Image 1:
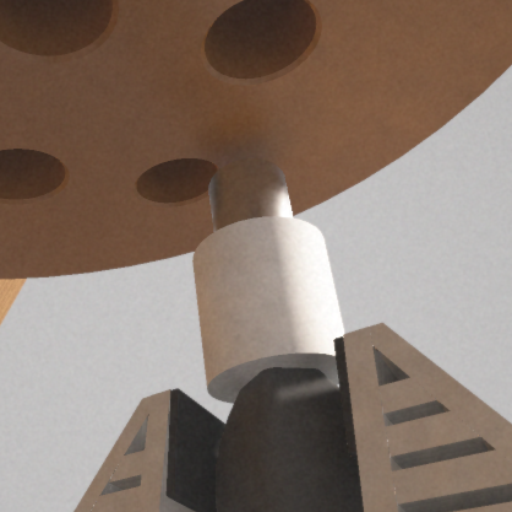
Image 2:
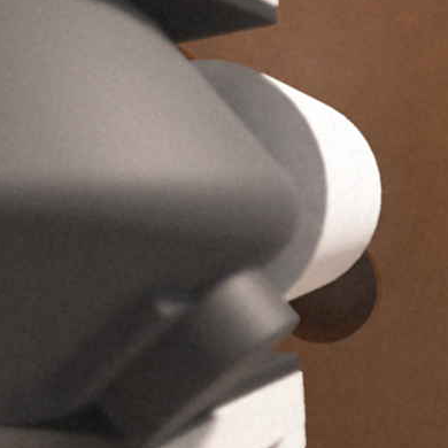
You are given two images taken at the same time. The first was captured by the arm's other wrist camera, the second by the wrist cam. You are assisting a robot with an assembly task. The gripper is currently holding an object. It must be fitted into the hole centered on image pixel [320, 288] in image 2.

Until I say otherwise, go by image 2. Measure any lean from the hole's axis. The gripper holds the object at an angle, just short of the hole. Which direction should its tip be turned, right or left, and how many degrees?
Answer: Left, 9 degrees
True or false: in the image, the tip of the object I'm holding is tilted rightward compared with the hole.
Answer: True
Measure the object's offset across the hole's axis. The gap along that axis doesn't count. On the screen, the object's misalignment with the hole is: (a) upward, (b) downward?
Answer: (a) upward
